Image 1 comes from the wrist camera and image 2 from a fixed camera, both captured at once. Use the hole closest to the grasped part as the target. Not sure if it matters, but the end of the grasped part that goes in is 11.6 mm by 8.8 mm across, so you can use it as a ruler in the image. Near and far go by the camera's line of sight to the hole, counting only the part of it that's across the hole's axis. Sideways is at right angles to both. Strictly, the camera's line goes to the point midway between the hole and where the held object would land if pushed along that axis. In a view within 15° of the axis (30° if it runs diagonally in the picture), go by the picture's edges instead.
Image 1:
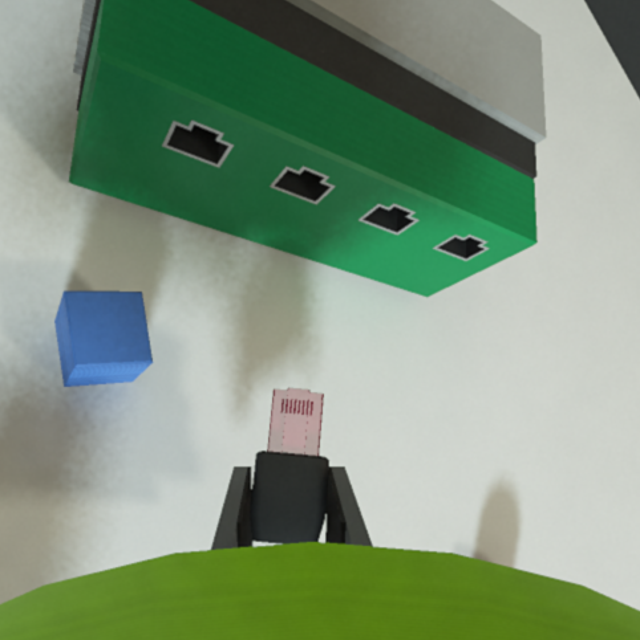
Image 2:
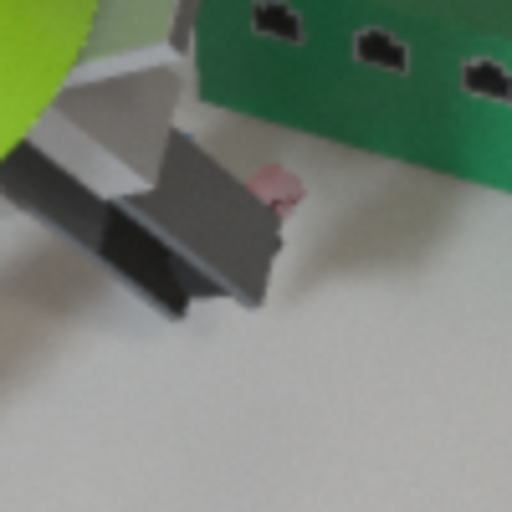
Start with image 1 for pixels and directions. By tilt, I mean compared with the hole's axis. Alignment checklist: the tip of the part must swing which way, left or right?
left

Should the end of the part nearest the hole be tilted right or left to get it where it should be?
left

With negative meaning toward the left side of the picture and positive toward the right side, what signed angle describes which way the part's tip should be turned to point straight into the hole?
-2°

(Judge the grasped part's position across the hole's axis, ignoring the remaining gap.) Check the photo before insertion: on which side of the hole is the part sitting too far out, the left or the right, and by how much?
The right, 1.4 mm

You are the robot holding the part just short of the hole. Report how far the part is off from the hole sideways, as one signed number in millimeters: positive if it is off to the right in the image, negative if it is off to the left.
+1.4 mm

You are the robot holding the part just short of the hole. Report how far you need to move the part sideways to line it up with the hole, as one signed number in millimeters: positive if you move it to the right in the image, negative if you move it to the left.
-1.4 mm
